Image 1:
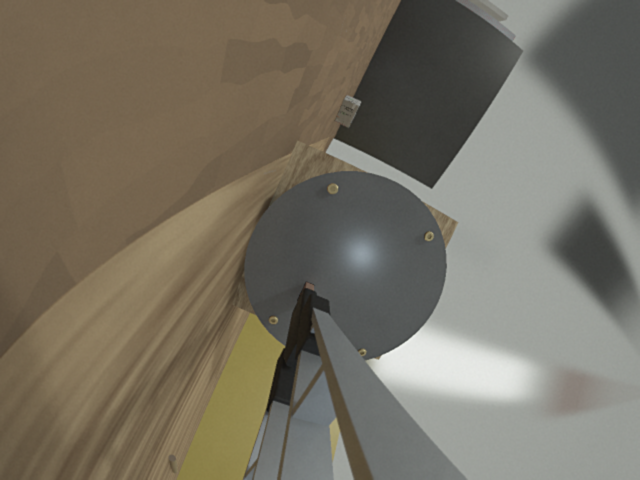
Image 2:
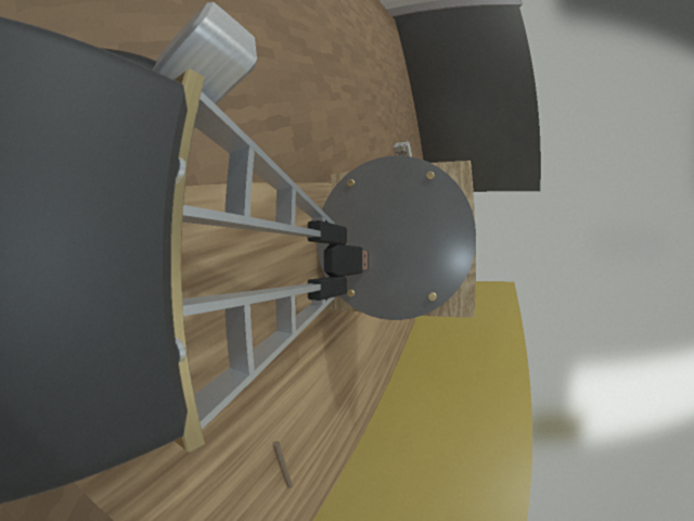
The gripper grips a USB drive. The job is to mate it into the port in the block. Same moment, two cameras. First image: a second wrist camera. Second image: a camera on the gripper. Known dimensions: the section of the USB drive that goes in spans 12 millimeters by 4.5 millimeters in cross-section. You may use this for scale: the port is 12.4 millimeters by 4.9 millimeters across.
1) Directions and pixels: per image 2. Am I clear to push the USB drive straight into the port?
Yes. It's lined up and straight, so slide it straight in.
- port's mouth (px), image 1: (305, 293)
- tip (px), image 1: (305, 293)
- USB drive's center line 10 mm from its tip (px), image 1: (304, 301)
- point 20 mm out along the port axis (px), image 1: (303, 311)
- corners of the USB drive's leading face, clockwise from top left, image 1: (306, 281), (314, 285), (305, 304), (297, 300)
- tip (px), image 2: (364, 260)
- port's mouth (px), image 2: (364, 260)
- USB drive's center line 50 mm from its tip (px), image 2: (329, 260)
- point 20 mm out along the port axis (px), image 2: (352, 260)
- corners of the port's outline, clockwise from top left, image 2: (361, 251), (368, 250), (368, 269), (361, 269)
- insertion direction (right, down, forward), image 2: [0.41, 0.00, 0.91]
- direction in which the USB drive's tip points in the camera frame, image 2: [0.41, 0.00, 0.91]
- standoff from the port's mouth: 0.2 mm
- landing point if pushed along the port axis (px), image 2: (364, 260)
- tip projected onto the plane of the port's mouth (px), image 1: (305, 293)
